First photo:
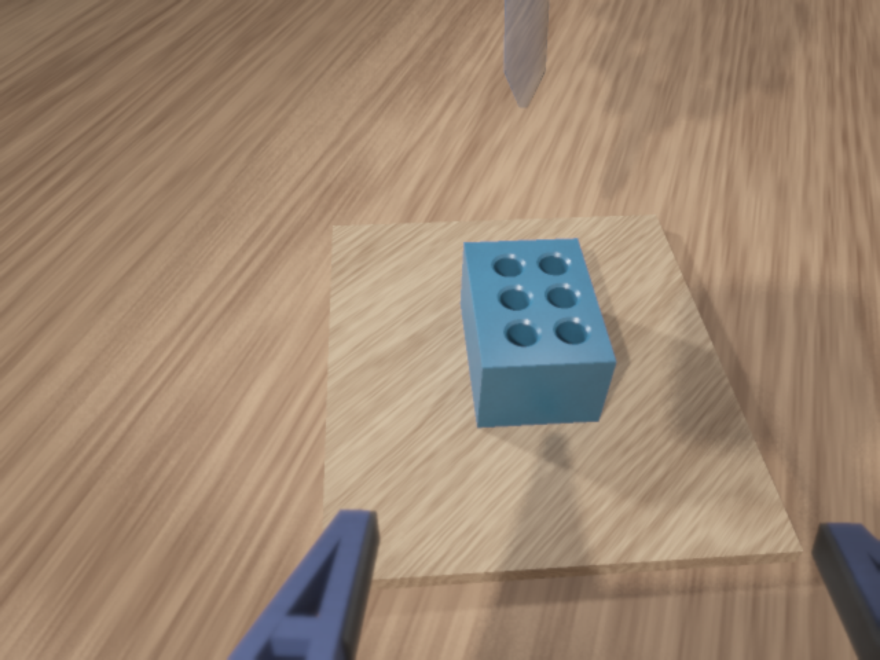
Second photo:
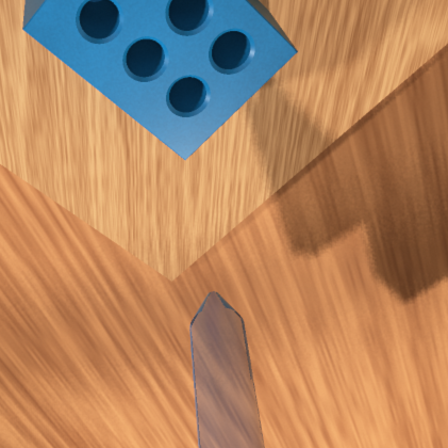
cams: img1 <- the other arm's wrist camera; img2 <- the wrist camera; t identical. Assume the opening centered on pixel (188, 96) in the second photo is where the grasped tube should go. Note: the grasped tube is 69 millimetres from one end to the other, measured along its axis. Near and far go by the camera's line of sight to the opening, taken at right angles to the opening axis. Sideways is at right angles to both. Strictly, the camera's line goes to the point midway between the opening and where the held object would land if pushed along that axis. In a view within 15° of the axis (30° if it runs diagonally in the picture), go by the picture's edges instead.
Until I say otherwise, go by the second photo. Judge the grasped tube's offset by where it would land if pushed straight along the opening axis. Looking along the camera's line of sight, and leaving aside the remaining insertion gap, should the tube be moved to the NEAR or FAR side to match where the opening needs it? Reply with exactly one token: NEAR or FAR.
NEAR
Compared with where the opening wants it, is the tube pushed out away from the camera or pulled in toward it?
Pushed out
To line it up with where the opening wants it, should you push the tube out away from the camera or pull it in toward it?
Pull in
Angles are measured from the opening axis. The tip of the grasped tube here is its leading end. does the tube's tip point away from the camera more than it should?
yes
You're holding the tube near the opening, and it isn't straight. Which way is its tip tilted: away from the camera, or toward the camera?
away
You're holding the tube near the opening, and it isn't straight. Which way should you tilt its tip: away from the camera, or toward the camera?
toward
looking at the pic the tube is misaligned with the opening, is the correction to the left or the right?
to the right
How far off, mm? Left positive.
7.9 mm
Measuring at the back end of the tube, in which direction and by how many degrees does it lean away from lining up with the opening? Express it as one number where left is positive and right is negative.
+5.2°
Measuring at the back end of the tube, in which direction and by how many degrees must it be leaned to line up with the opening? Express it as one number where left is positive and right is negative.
-5.2°
